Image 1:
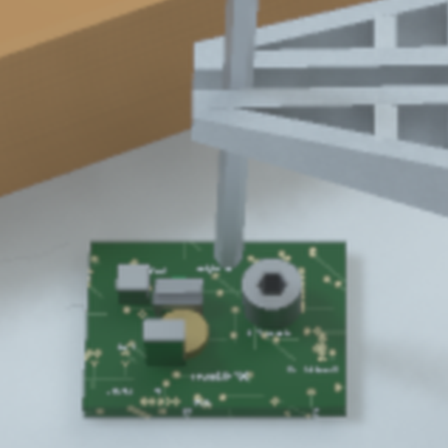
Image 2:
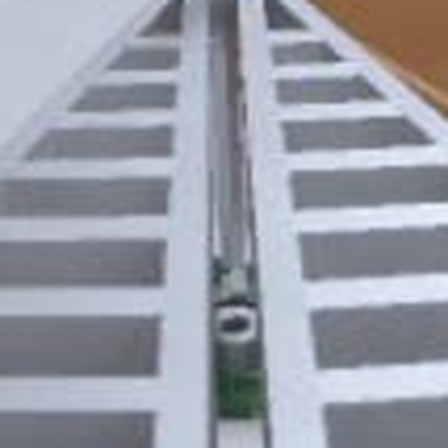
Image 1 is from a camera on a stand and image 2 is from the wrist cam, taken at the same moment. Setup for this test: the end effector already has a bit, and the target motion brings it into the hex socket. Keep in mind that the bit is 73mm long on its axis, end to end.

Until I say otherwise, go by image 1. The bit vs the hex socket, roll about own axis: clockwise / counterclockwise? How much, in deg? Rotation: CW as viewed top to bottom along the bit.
Can't tell exactly from this view: probably between 12 degrees clockwise and 17 degrees counterclockwise. I'd look again from closer, or from another side.
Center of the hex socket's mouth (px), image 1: (271, 283)
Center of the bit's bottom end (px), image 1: (228, 257)
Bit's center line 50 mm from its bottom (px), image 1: (238, 60)
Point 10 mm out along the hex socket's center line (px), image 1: (270, 247)
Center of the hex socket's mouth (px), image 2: (234, 324)
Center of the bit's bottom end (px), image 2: (233, 262)
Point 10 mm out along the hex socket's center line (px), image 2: (232, 269)
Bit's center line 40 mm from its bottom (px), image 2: (223, 22)
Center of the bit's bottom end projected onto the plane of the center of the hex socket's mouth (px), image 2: (234, 299)
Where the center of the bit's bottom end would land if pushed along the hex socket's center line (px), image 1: (229, 283)

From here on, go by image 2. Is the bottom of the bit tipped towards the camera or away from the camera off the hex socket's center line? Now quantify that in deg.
Away, 3 degrees
